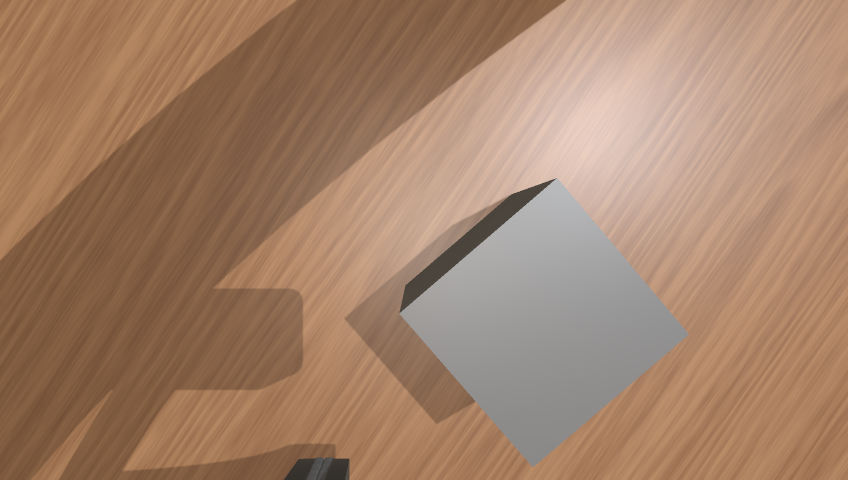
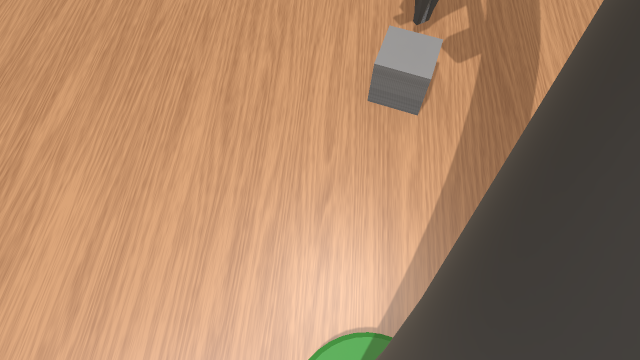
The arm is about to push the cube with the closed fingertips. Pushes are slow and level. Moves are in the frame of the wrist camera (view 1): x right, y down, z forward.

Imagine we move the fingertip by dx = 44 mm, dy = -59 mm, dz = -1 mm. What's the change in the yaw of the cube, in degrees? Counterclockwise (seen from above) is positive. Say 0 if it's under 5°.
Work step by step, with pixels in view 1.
The push goes from (324, 466) to (484, 255).
In view 1, it goes mostly up.
The center of mass is at (520, 305). Projected to the push's height, it's at (514, 300).
The push's line passes left of the center of mass.
Pushing up, left of the center of mass, turns it clockwise.
Answer: -43
